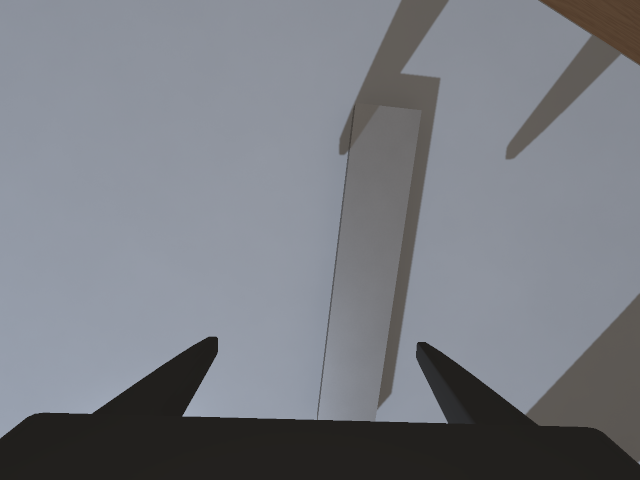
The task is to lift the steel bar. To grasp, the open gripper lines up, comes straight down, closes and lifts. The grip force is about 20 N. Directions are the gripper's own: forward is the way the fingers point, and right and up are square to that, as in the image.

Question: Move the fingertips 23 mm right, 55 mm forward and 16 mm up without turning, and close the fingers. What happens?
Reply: It's held firmly, and lifts cleanly.

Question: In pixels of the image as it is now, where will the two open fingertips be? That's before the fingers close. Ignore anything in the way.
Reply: [284, 276] and [431, 280]

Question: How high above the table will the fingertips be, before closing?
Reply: 8 mm

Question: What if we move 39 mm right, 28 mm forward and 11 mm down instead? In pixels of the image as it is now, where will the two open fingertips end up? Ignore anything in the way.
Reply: [308, 341] and [474, 345]

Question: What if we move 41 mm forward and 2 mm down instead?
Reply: [239, 315] and [396, 319]

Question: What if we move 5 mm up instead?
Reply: [217, 333] and [417, 338]

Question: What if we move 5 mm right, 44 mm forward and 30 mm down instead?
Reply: [250, 358] and [400, 362]

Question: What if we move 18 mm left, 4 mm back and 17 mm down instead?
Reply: [173, 383] and [374, 389]

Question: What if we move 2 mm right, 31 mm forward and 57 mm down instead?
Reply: [240, 415] and [396, 419]
